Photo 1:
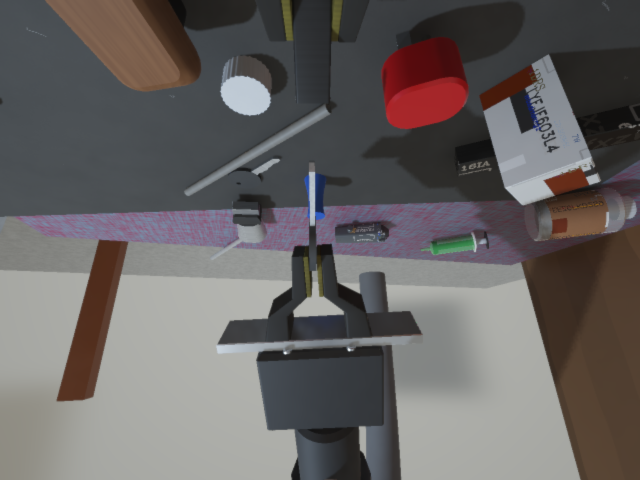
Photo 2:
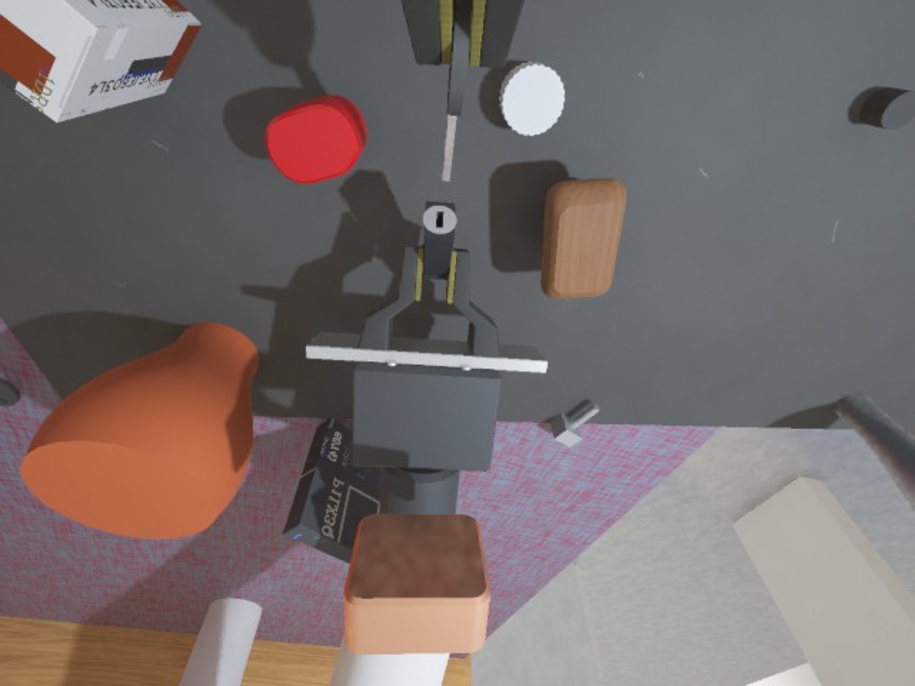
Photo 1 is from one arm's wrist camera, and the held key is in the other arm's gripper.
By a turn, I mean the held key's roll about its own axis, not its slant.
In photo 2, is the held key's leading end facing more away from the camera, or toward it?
Away
